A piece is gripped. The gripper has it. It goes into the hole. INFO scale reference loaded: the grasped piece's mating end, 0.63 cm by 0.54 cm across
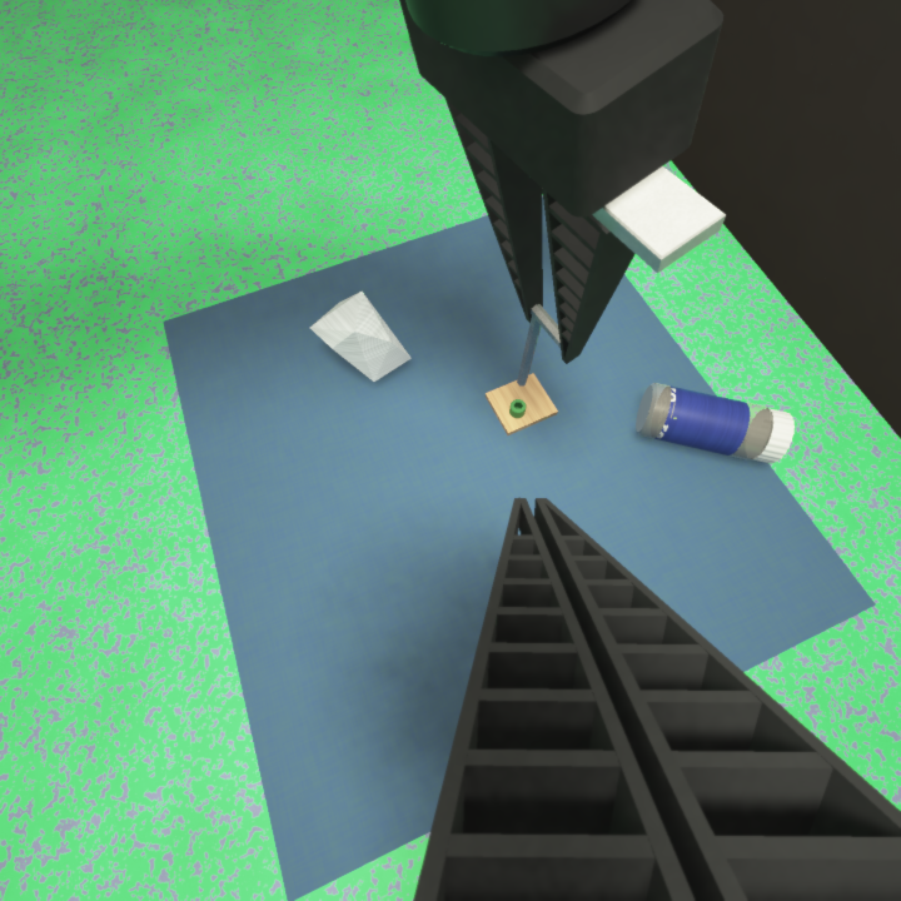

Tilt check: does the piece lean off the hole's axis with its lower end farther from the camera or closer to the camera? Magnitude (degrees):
farther, 2°

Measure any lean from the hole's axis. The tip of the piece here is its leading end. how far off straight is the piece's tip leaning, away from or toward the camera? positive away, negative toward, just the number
+2°

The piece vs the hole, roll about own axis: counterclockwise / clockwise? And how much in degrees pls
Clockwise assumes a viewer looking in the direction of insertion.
Can't tell exactly from this view: somewhere between 25° clockwise and 12° counterclockwise. A closer look or another angle would help.

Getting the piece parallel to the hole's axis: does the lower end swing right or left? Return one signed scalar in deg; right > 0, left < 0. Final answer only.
1
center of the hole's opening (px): (518, 405)
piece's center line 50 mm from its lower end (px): (533, 335)
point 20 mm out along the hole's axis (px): (521, 390)
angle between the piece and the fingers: 13°
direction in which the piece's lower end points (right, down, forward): [0.01, 0.38, 0.93]
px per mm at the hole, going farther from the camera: 1.3
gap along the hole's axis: 28.5 mm
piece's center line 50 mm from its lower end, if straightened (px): (531, 333)
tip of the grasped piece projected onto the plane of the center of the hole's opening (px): (517, 404)
